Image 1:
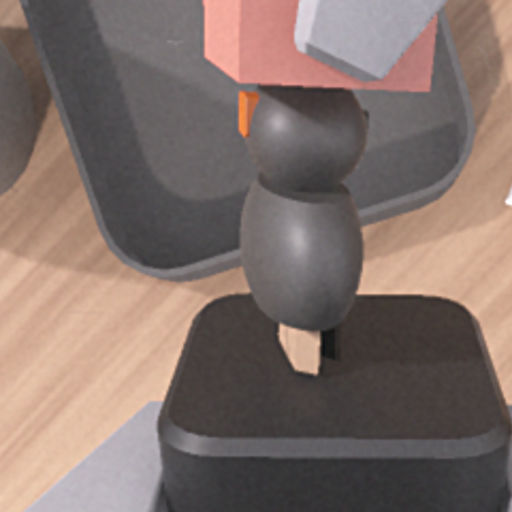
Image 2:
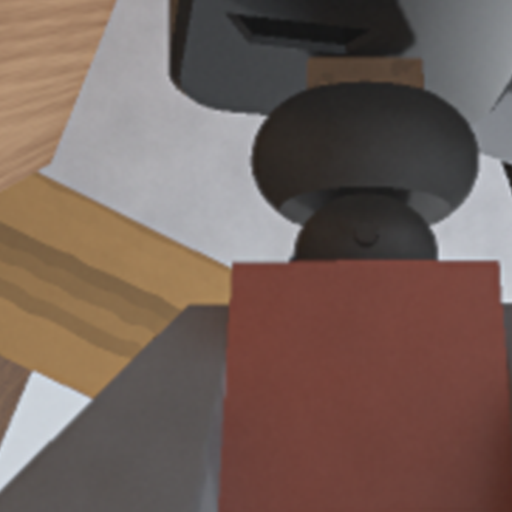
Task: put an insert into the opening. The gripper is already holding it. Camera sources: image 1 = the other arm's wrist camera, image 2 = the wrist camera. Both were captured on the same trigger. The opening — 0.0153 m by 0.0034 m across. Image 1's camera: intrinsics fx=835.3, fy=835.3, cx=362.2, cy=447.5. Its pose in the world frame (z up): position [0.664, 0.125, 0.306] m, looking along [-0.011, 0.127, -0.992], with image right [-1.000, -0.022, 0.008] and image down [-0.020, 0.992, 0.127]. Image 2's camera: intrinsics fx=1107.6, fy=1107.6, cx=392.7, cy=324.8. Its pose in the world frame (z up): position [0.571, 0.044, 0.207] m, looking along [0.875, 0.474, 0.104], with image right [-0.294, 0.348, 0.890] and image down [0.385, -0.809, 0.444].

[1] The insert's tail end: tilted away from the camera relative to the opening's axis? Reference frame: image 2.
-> no

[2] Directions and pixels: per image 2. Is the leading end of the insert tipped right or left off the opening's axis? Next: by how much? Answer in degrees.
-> right, 3°

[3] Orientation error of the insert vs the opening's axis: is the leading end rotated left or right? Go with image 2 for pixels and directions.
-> right

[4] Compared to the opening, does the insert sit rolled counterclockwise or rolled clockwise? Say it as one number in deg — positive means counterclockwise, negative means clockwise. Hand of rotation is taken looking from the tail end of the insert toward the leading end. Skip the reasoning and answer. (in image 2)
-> 14

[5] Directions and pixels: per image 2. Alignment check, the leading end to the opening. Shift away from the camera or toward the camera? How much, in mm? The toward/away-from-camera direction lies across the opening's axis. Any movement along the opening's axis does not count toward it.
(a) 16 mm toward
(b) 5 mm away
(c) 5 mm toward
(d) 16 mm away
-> c

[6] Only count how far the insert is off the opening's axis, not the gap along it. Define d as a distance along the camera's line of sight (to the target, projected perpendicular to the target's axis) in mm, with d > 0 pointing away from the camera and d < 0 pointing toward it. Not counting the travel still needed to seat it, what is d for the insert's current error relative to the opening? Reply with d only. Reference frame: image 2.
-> 5
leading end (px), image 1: (296, 353)
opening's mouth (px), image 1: (321, 330)
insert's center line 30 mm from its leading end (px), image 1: (306, 84)
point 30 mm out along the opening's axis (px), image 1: (320, 79)
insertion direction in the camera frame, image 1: [-0.02, 0.84, 0.54]
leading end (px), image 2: (365, 63)
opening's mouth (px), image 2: (302, 35)
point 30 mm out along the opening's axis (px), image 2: (313, 282)
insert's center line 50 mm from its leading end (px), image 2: (367, 481)
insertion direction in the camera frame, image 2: [-0.07, -0.92, 0.38]
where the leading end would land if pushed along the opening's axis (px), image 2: (364, 59)
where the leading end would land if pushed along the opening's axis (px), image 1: (296, 358)
